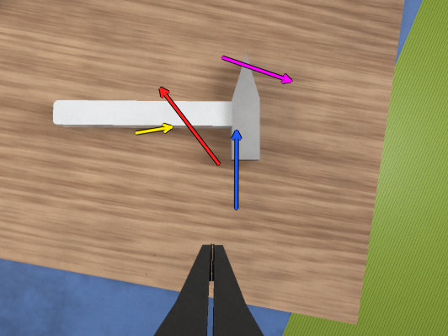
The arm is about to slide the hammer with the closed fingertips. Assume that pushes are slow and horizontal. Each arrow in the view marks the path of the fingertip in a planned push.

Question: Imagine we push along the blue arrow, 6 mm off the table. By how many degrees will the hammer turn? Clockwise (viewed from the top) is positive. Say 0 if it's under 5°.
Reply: 0

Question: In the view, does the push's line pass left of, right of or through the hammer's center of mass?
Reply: Through it

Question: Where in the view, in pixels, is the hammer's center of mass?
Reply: (234, 118)

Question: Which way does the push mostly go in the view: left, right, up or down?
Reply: up
